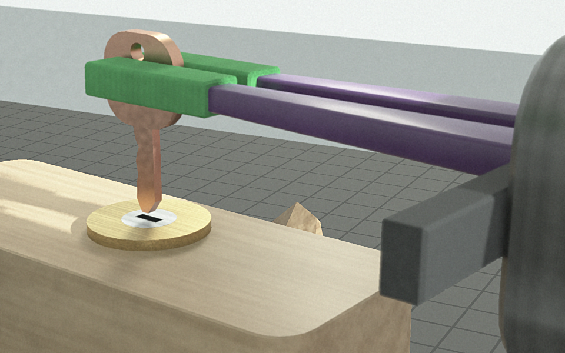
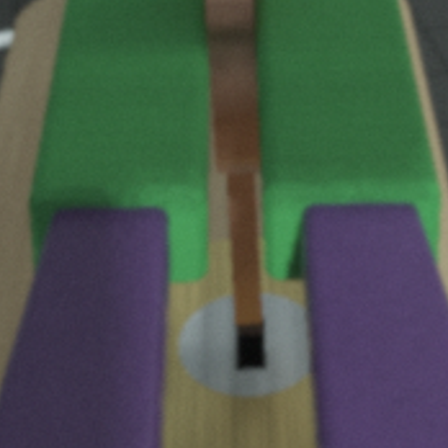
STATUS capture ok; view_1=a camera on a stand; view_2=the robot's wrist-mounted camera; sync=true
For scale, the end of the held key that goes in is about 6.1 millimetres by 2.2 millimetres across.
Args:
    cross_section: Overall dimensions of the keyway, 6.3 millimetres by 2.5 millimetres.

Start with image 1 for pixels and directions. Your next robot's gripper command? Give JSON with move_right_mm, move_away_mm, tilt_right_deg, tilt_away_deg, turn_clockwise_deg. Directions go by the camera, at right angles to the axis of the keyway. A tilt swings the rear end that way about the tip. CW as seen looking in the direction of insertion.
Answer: {"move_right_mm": 0.0, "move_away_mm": 0.0, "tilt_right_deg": 0, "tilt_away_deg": 0, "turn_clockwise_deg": 0}
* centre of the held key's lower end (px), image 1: (148, 211)
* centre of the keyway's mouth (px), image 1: (149, 218)
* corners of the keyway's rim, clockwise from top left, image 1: (134, 216), (142, 213), (163, 219), (155, 222)
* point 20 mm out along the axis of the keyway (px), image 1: (145, 130)
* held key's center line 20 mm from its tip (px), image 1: (145, 122)
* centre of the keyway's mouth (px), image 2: (250, 342)
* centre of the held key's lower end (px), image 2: (249, 326)
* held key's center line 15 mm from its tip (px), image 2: (241, 177)
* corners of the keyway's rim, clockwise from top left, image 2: (235, 316), (264, 315), (266, 369), (235, 370)
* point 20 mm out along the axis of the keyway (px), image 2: (239, 141)
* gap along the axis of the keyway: 1.6 mm
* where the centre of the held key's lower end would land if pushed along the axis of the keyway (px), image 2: (250, 342)
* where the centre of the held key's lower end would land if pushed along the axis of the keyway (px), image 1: (148, 218)
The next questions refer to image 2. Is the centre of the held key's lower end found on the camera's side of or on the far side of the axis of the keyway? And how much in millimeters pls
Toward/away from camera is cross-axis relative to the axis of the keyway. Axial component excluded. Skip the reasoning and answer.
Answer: 0.1 mm to the far side
